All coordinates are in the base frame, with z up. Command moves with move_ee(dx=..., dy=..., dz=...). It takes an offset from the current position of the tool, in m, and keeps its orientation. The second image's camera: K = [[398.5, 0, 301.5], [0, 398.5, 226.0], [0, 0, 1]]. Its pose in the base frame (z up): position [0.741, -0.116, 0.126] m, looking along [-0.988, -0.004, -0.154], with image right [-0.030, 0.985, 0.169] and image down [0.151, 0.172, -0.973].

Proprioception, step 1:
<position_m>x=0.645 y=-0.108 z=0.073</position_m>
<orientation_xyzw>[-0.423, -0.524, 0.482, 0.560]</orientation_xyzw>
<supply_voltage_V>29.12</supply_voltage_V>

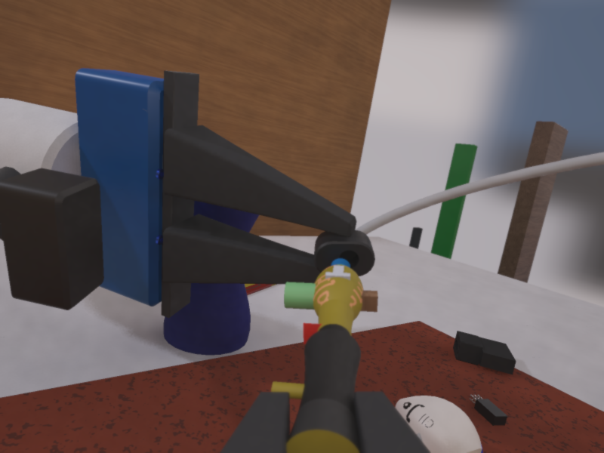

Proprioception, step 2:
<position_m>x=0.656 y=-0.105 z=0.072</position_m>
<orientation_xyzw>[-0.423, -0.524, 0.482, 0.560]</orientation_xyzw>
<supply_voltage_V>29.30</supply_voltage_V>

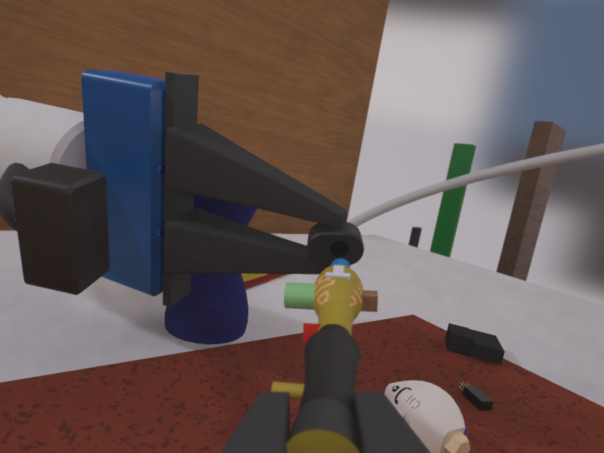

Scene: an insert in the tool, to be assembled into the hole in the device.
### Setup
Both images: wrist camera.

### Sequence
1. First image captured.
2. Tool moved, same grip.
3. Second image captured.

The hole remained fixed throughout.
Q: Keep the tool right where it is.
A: move_ee(dx=0.000, dy=0.000, dz=0.000)
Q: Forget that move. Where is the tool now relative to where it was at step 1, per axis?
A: x=0.011 y=0.003 z=-0.001
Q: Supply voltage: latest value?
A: 29.30 V
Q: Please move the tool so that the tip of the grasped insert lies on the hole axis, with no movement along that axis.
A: move_ee(dx=0.000, dy=-0.001, dz=0.003)
